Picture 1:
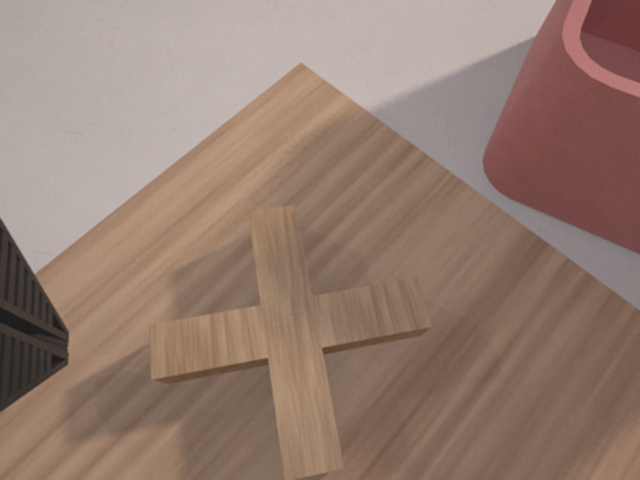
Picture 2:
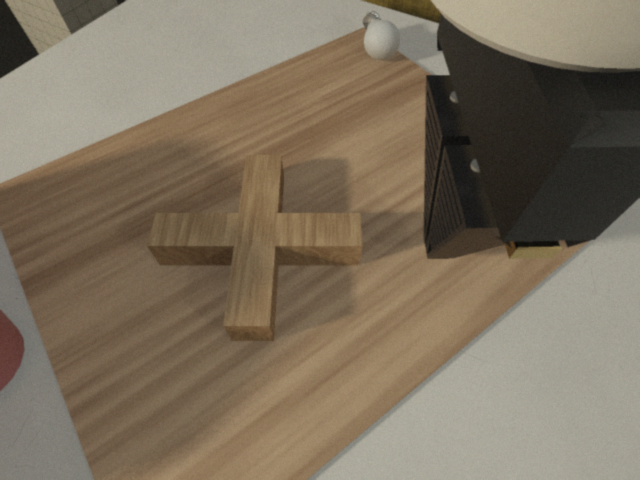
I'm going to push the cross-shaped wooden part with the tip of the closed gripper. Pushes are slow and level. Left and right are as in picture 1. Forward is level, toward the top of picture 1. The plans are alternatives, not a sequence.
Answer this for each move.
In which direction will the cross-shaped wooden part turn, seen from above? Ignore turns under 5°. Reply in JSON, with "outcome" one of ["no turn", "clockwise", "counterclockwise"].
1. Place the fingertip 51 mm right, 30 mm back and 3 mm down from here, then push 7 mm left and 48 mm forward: {"outcome": "clockwise"}
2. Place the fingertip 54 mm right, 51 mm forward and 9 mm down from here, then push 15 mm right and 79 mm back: {"outcome": "counterclockwise"}
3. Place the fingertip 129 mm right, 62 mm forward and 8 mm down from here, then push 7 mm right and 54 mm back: {"outcome": "clockwise"}
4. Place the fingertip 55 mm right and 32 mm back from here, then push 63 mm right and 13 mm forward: {"outcome": "counterclockwise"}
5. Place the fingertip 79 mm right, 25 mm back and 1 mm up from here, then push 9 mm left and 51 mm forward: {"outcome": "clockwise"}
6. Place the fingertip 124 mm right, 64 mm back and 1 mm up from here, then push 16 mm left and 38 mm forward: {"outcome": "no turn"}
